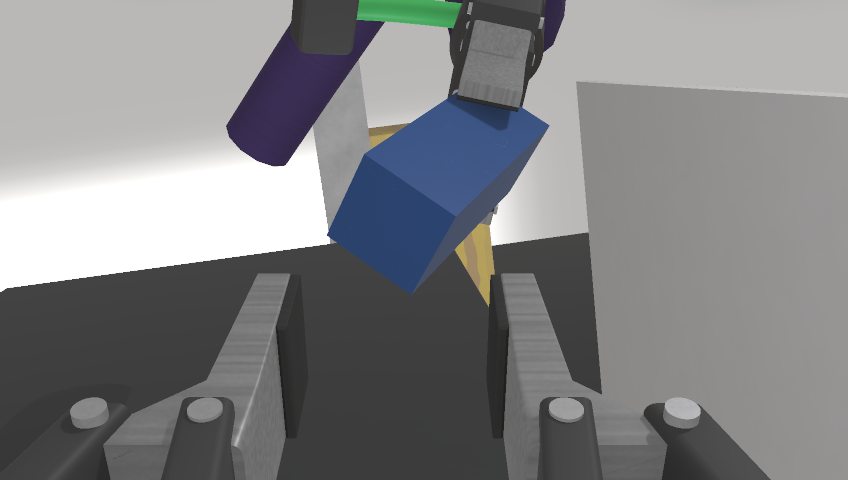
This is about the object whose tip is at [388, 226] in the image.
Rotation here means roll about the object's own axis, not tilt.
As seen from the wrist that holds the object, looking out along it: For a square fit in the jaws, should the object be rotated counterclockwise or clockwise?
Clockwise

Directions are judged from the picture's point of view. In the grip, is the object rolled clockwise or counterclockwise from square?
Clockwise

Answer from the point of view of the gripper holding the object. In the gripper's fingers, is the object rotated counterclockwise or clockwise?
Counterclockwise
